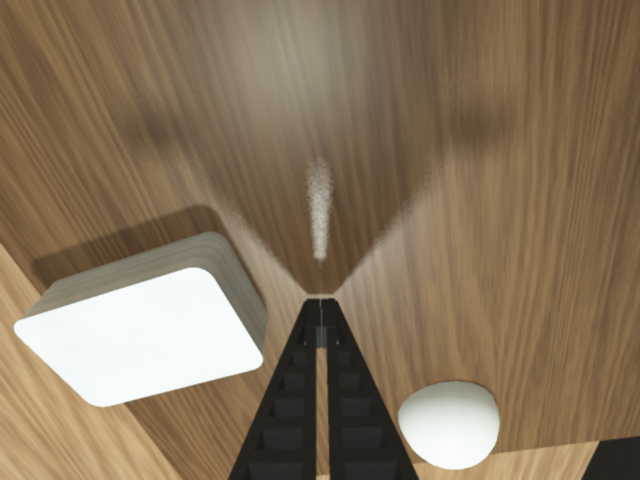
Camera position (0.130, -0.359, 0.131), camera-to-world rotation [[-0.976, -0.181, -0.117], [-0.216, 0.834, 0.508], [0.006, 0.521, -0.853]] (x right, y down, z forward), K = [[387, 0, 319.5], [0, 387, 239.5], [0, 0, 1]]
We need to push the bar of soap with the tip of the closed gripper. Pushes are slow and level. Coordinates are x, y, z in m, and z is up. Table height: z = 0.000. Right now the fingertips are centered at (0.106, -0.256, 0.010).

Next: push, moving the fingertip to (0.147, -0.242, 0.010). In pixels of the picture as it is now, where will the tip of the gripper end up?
(217, 316)

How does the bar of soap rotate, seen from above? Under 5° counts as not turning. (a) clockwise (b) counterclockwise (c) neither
c
